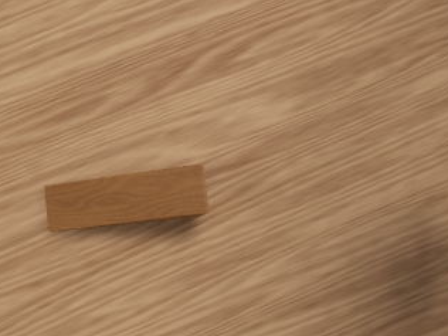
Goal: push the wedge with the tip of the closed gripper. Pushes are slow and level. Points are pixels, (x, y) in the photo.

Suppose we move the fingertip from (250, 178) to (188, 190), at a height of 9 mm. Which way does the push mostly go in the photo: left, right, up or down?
left

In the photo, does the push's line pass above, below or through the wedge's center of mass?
Through it

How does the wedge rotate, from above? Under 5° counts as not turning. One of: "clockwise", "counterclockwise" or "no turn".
no turn
